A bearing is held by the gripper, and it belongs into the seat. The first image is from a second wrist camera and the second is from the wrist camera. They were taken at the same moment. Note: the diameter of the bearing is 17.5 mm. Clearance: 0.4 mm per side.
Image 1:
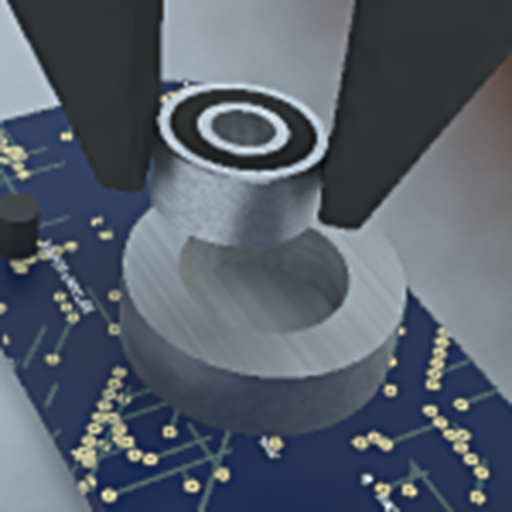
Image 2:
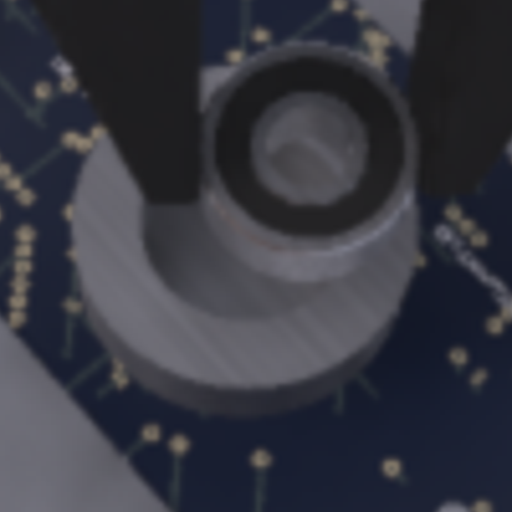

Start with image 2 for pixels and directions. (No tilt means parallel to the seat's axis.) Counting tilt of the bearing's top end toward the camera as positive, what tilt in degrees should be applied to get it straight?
-6°

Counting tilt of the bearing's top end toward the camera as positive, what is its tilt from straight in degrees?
6°

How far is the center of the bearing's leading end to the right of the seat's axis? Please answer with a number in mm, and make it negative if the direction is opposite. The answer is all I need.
4

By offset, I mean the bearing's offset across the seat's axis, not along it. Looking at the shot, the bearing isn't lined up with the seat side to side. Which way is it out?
Right
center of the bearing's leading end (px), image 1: (232,193)
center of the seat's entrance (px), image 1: (263,270)
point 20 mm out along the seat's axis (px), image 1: (287,125)
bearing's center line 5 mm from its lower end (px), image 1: (238,154)
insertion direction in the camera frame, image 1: [-0.03, 0.75, 0.66]
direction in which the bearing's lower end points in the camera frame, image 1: [-0.07, 0.81, 0.58]
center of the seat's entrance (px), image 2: (245,220)
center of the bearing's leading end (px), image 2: (304,177)
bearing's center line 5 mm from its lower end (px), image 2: (307,159)
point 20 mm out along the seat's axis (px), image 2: (254,124)
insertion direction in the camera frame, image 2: [0.04, 0.41, 0.91]
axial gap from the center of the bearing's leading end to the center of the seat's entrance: 10 mm
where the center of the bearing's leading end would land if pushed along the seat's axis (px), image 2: (297,221)
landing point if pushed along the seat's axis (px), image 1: (222,260)
